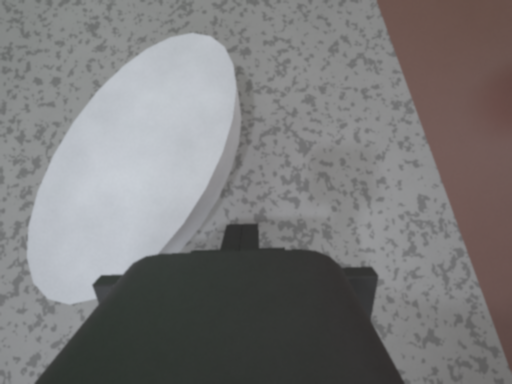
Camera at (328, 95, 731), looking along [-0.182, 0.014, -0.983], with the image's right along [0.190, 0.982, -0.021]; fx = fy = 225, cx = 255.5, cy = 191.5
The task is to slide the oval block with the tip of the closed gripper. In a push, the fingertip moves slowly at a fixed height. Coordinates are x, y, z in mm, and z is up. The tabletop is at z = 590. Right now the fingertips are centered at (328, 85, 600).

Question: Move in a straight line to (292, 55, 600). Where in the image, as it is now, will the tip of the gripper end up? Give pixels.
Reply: (183, 186)

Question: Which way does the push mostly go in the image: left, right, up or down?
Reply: left

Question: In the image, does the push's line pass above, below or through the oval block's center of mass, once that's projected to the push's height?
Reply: Through it

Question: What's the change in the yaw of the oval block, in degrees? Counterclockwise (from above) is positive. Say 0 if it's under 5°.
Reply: 0
